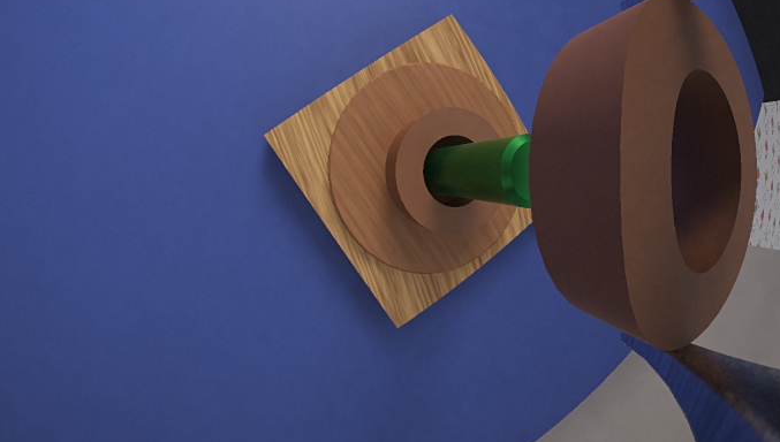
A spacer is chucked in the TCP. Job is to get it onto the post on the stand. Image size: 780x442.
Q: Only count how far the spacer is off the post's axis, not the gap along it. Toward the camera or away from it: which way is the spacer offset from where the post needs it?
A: Toward
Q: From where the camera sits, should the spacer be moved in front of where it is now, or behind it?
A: behind
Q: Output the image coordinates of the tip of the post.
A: (534, 170)
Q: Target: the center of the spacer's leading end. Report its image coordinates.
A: (632, 171)
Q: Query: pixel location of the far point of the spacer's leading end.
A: (691, 171)
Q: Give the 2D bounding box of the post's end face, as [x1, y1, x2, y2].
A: [510, 140, 555, 201]
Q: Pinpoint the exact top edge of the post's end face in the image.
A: (533, 140)
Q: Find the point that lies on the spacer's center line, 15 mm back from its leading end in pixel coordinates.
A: (701, 171)
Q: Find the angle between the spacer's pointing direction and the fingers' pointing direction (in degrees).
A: 0°
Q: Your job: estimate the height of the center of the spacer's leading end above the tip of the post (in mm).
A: 35.8 mm
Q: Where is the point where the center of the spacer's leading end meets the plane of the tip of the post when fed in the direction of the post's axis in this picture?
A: (524, 171)
